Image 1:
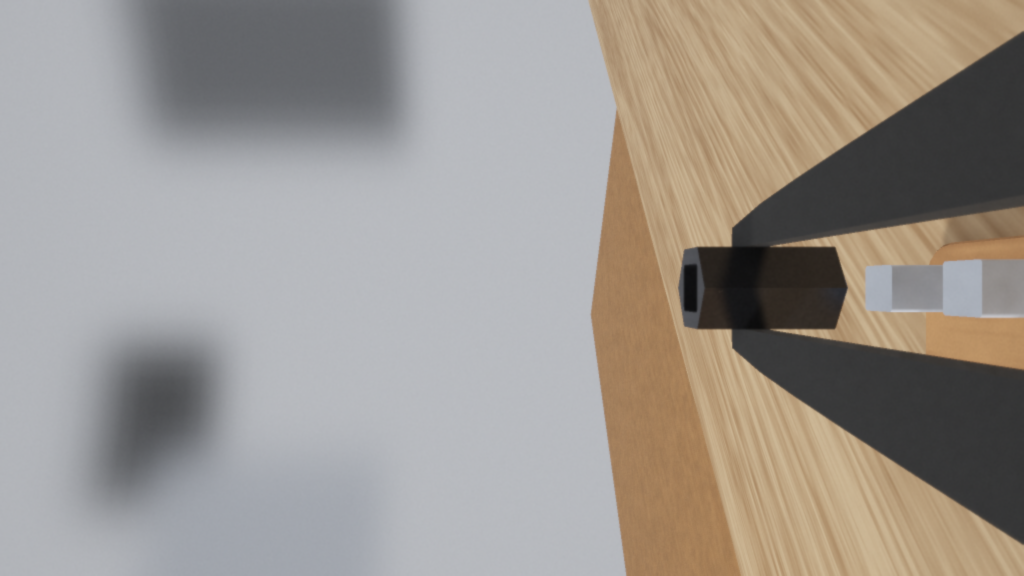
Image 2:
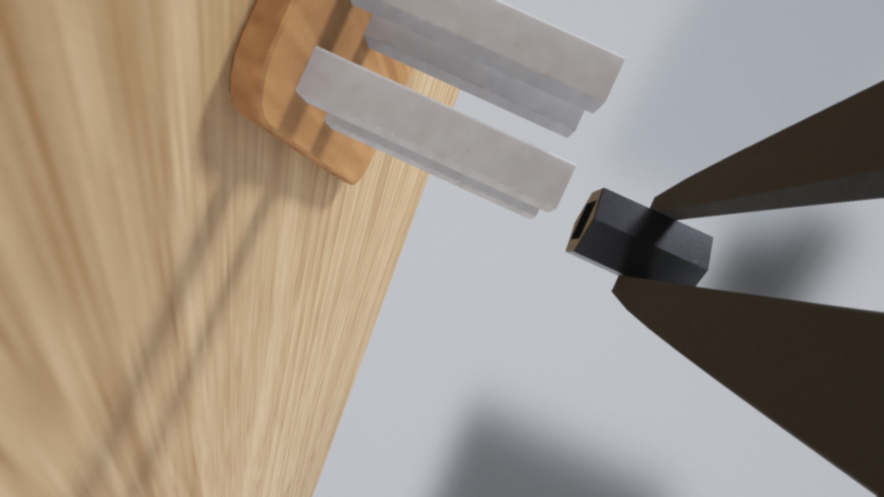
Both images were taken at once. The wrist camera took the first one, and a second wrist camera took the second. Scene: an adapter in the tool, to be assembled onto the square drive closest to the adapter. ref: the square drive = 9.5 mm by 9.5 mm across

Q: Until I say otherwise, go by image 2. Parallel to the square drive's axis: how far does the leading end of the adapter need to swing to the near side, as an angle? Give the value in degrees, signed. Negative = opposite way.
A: +0.1
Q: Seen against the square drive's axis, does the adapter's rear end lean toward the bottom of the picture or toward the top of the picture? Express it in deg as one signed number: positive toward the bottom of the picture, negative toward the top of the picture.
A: 0.0
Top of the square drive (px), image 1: [878, 288]
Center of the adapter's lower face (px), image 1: [824, 287]
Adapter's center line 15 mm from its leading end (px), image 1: [752, 287]
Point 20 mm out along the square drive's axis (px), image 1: [782, 288]
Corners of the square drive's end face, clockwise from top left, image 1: [865, 266], [891, 264], [891, 312], [865, 310]
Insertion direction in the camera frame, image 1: [1.00, 0.00, 0.01]
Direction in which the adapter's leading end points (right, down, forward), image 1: [1.00, 0.00, 0.01]
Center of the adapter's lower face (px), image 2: [583, 220]
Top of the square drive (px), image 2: [540, 200]
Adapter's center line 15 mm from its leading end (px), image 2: [640, 246]
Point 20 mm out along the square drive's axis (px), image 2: [616, 235]
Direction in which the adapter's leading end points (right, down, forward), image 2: [-0.91, -0.42, 0.01]
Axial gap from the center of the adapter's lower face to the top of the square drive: 11.2 mm
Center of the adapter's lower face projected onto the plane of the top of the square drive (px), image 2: [540, 200]
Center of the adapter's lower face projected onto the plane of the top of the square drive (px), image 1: [878, 287]
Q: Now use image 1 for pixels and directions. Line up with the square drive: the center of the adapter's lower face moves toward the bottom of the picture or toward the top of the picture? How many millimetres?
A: Down, 0.1 mm
